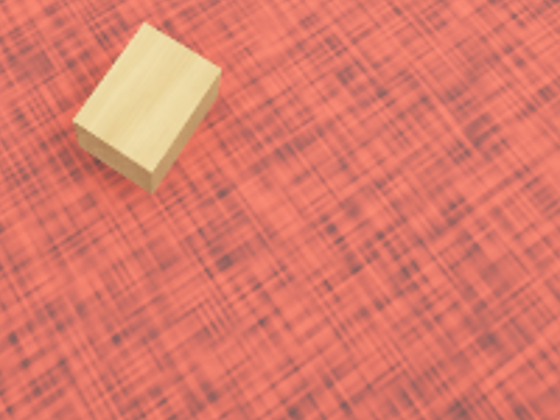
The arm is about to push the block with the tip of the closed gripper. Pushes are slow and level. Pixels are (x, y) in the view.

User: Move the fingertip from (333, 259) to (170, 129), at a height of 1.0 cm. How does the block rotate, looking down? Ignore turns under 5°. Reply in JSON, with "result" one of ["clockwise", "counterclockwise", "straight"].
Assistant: {"result": "straight"}

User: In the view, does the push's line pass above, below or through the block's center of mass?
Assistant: Through it

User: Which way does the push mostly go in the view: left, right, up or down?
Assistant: left
